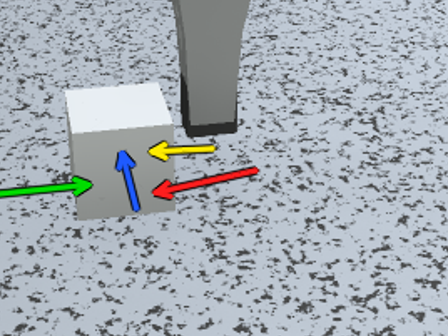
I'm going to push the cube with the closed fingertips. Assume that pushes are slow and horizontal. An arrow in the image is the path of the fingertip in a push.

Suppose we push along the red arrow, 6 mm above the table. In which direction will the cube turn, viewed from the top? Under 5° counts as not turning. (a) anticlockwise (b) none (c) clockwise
c
